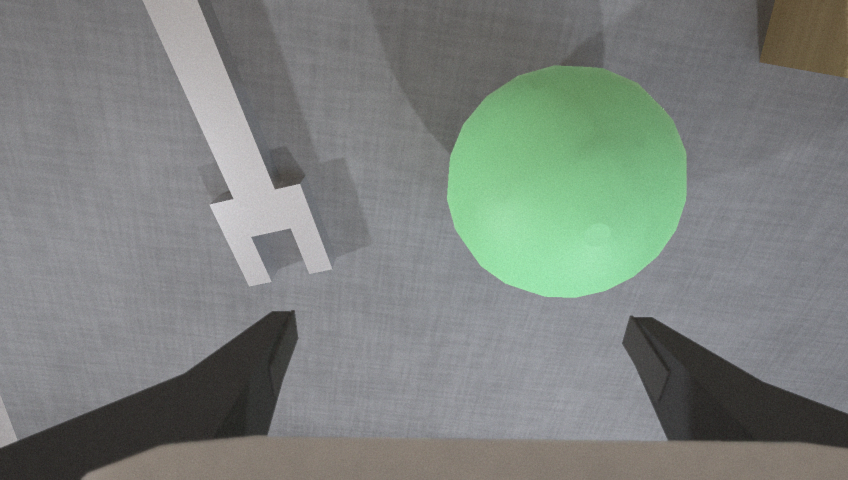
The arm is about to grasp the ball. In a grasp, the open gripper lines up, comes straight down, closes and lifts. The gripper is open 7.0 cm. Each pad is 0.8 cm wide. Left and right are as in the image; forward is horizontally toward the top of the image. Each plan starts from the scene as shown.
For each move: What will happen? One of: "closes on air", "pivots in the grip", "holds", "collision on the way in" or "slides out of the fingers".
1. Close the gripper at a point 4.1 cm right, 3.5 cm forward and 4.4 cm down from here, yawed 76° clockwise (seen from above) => collision on the way in
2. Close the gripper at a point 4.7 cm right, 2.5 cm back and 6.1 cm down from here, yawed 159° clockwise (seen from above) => slides out of the fingers
